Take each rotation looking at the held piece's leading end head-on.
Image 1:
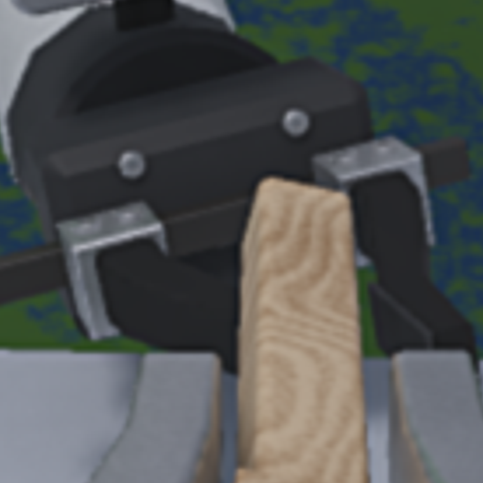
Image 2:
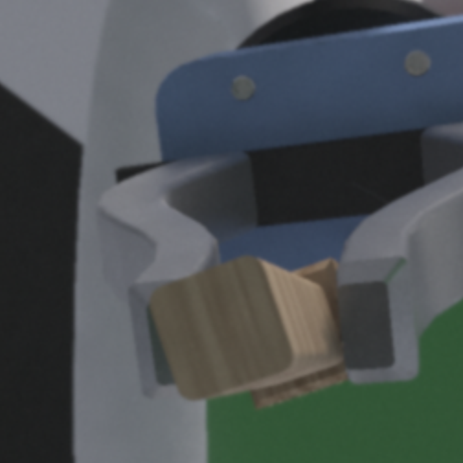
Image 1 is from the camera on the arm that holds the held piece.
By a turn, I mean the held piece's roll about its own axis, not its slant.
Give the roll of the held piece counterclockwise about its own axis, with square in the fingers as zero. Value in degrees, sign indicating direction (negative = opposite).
14
